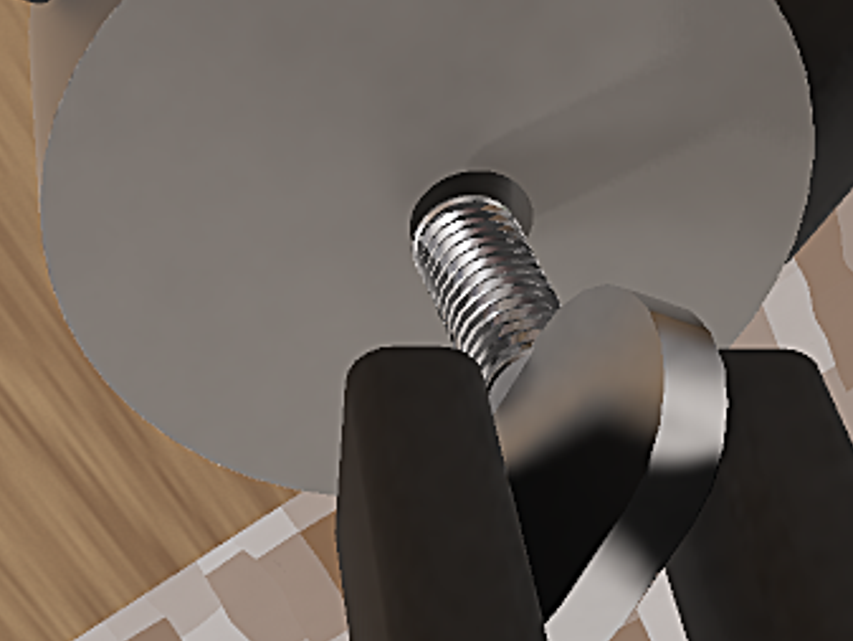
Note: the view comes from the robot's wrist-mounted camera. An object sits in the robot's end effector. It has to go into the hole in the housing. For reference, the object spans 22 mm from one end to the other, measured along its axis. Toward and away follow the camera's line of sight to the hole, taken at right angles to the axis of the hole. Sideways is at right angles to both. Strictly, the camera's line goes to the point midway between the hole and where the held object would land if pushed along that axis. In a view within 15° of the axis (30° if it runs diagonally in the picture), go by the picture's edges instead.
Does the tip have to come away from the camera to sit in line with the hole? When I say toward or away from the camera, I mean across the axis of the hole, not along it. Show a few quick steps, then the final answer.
Tip at [464, 238], hole at [471, 222]
Gap along the axis ≈ 2.5 mm
Pushed straight in, it lands at [453, 208]
Its miss has a component of 19.5 px toward the camera
Scale that way ≈ 17.72 px/mm
Offset = 19.5 / 17.72 = 1.1 mm
Final answer: Yes

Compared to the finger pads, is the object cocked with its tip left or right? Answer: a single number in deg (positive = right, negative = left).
-7

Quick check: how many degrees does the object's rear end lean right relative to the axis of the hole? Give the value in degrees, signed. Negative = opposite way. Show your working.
Tip at [464, 238]
20 mm back along its center line: [608, 529]
If it were straight, that would be at [573, 540]
The difference has a component of 36.7 px right
At about 27.16 px/mm, that's 36.7 / 27.16 = 1.4 mm
Its rear end leans asin(1.4 / 20) = 4° that way, so its tip points left
Final answer: 4

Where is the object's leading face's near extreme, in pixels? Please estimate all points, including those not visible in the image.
[448, 197]

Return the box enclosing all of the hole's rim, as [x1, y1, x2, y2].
[410, 170, 532, 273]

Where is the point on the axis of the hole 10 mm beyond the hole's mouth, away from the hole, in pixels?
[520, 354]

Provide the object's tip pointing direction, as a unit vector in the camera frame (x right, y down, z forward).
[-0.09, -0.45, 0.89]

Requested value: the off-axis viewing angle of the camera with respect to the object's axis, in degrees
37°

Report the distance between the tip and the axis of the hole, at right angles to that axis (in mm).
1.2 mm
